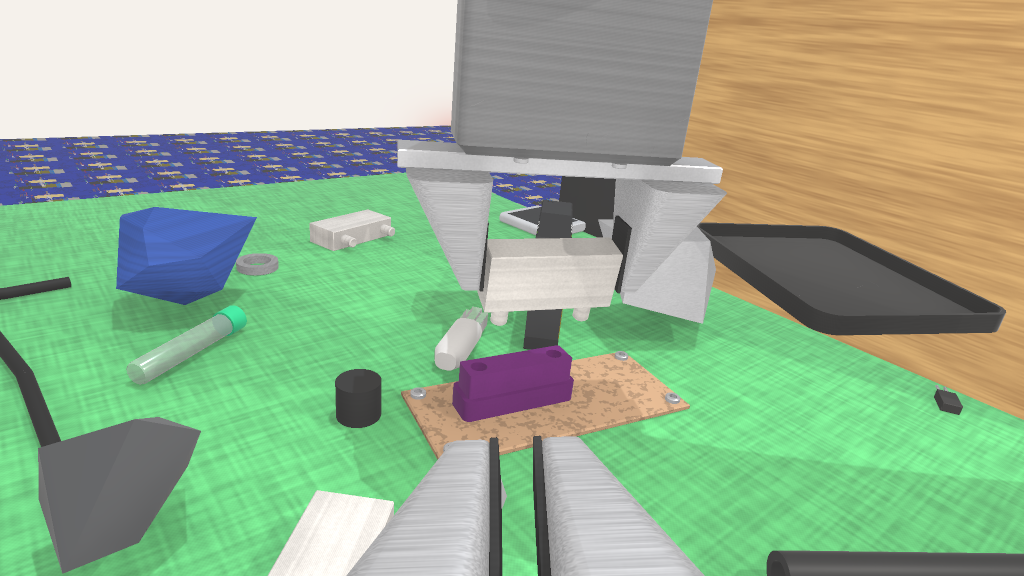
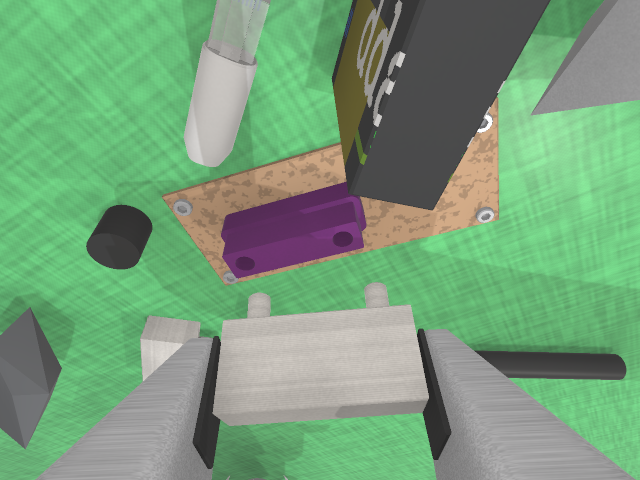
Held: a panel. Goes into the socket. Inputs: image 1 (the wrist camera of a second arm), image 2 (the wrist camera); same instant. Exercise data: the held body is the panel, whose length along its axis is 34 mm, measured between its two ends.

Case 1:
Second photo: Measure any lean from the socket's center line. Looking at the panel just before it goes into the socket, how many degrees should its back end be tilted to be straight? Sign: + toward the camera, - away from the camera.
+11°
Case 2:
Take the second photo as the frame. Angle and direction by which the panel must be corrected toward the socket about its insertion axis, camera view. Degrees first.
11° counterclockwise
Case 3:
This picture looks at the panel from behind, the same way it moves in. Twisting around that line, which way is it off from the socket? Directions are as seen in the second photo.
Clockwise.
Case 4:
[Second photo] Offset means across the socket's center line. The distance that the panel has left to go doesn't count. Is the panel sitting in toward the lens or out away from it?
in
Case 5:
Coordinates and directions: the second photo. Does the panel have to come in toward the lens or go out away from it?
out
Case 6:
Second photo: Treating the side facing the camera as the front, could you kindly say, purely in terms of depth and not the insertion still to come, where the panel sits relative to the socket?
In front of it
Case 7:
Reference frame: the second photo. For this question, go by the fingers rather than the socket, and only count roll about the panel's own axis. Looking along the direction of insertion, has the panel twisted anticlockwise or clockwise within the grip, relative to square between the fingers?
anticlockwise
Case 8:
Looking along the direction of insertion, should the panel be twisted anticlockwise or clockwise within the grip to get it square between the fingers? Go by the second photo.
clockwise
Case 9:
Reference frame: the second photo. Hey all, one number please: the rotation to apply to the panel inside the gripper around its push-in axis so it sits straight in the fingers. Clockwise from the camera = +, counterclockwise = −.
5°
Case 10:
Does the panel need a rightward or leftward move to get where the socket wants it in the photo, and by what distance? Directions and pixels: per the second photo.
Leftward, 7.5 mm
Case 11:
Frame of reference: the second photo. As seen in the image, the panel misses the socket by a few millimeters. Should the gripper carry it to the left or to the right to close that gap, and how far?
To the left, 7.5 mm
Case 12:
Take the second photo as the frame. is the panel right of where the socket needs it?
yes
